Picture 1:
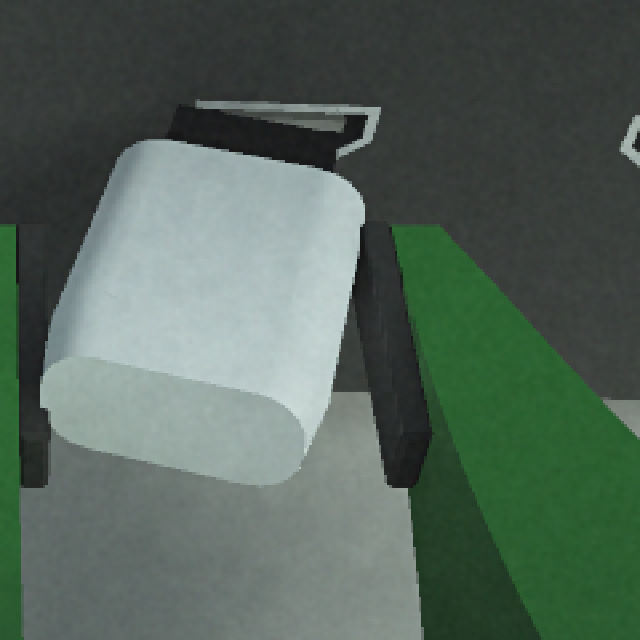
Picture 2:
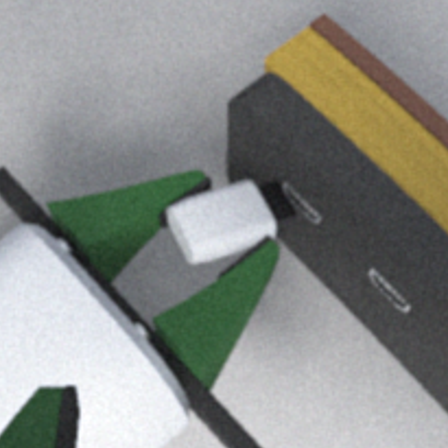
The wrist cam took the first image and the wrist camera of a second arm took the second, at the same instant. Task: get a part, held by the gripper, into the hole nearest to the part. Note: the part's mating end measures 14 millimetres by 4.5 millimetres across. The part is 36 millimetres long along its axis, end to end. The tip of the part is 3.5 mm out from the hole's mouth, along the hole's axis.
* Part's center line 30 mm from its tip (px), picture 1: (187, 363)
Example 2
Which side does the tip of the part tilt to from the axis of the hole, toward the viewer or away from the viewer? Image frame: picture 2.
Away
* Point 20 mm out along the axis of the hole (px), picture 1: (310, 308)
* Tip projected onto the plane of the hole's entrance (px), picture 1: (252, 109)
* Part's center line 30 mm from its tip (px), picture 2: (199, 229)
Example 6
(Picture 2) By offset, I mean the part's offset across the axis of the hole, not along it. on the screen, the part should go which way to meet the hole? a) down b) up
a
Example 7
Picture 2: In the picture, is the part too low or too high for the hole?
It's too high in the picture.
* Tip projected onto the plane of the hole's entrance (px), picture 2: (295, 194)
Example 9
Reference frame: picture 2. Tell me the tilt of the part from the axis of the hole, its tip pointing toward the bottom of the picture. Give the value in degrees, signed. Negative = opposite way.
+19
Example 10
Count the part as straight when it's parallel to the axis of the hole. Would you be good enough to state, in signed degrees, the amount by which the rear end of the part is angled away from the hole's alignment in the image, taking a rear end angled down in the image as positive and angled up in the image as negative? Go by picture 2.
-19°
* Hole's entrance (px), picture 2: (301, 204)
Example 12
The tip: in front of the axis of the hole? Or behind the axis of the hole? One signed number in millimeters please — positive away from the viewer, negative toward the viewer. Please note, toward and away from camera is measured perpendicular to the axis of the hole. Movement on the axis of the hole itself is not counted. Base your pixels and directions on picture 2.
-1.5
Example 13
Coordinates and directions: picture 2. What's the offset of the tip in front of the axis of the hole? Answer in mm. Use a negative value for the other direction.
+1.5
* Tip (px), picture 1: (256, 138)
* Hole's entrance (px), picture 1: (282, 130)
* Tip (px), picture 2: (286, 200)
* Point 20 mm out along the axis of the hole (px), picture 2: (254, 243)
